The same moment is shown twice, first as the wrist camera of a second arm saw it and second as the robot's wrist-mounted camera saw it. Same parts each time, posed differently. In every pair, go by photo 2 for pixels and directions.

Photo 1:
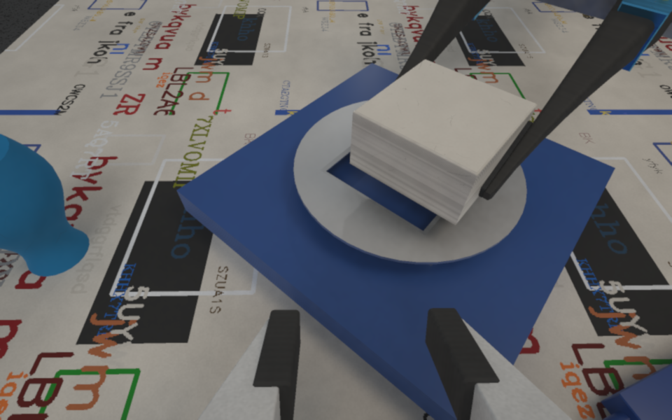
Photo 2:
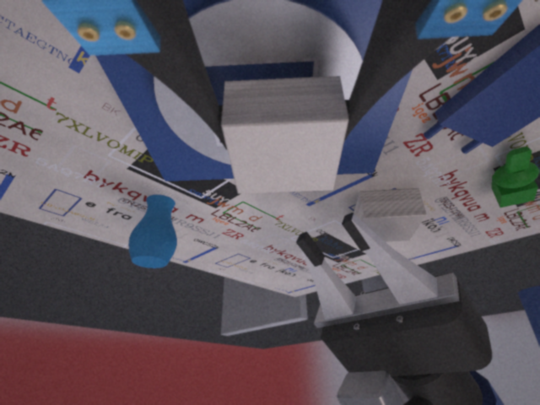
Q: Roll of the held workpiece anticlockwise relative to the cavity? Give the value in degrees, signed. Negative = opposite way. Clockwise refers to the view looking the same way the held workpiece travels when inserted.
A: 0
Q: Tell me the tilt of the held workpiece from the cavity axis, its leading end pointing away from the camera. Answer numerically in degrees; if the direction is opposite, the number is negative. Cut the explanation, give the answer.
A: 0
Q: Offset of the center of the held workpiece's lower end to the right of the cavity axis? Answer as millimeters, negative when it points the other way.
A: +11.4
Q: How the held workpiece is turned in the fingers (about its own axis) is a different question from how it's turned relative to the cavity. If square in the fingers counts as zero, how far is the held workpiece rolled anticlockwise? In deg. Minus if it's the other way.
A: 0

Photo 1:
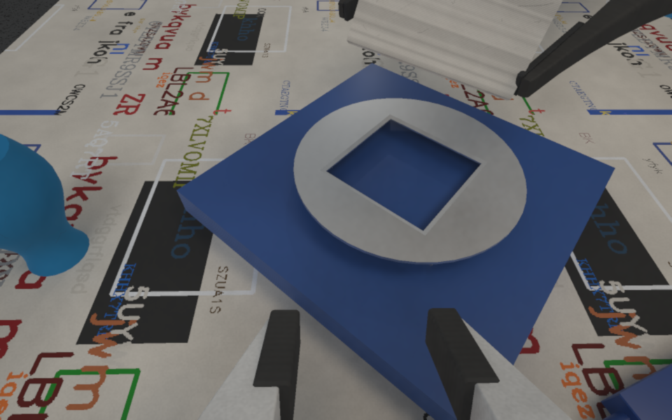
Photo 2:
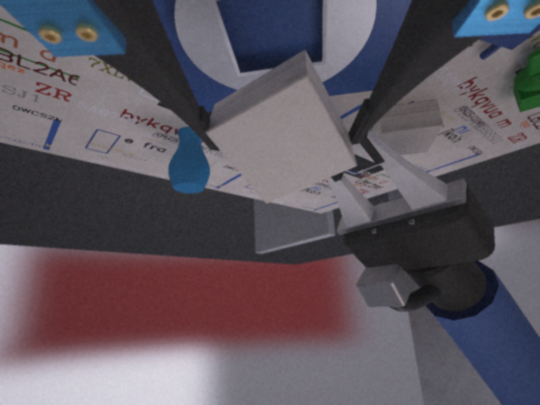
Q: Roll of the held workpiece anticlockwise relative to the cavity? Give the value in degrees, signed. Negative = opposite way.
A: +23
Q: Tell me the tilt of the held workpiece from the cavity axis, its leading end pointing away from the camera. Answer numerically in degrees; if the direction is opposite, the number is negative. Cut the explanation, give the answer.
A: +28
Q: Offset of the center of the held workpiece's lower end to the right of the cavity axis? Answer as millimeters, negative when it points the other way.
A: +1.7
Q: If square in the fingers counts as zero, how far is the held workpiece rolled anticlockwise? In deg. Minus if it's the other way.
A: +29

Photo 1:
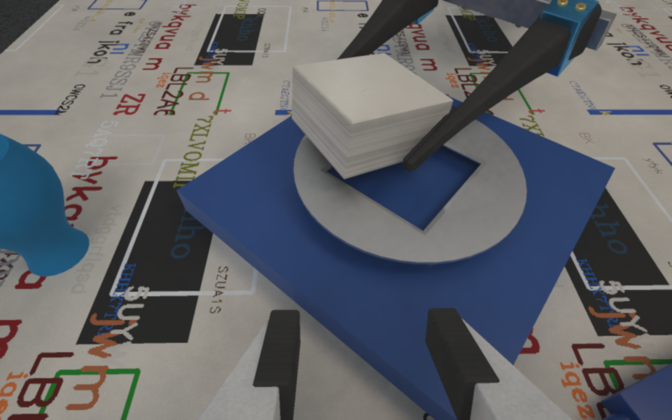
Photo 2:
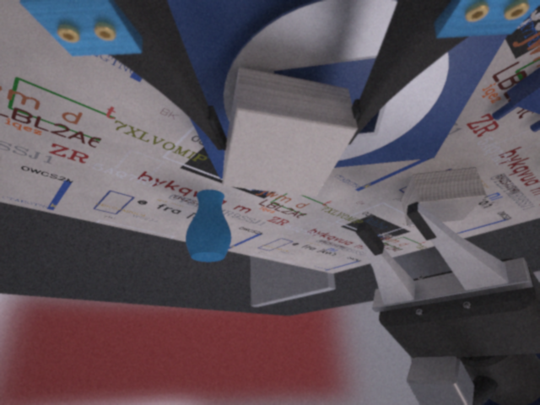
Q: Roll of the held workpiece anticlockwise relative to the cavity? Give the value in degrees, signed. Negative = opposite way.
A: -20
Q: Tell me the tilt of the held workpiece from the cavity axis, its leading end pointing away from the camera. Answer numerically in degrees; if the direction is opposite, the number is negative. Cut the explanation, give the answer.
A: +8
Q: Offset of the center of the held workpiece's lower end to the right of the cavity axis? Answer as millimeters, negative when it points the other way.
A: -25.9
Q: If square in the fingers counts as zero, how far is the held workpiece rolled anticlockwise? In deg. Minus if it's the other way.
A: -16

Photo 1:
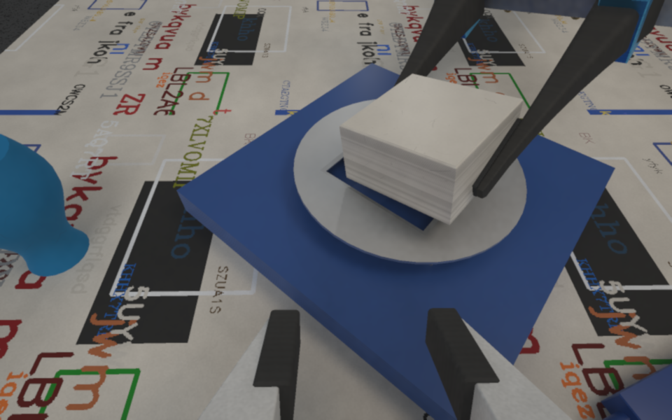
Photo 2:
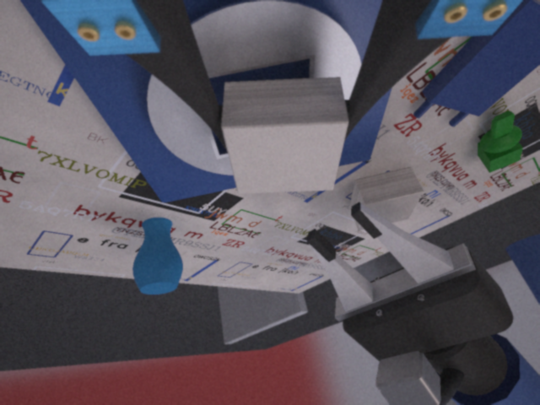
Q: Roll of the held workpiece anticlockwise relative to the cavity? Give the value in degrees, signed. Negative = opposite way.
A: -2
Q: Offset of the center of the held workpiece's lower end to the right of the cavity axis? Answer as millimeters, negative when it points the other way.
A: +11.0
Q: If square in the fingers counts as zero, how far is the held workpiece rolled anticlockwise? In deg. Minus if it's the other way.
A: 0

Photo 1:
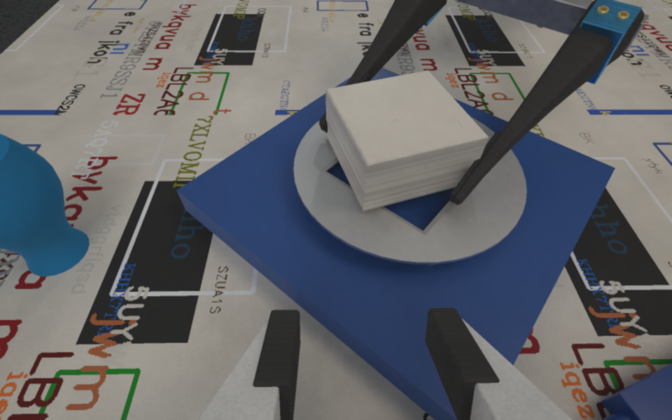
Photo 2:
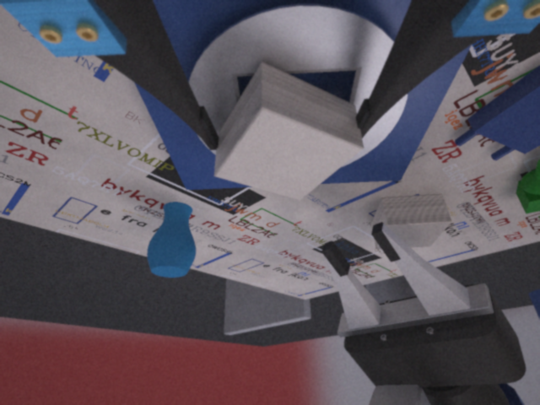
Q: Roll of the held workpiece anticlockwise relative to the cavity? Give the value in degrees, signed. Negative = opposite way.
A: -31
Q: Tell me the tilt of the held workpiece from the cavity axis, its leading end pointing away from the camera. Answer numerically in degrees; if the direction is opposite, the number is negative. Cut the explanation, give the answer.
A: -1
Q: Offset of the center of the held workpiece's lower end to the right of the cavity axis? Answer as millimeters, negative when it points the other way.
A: -6.3
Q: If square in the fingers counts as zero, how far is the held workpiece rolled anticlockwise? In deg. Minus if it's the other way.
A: -31
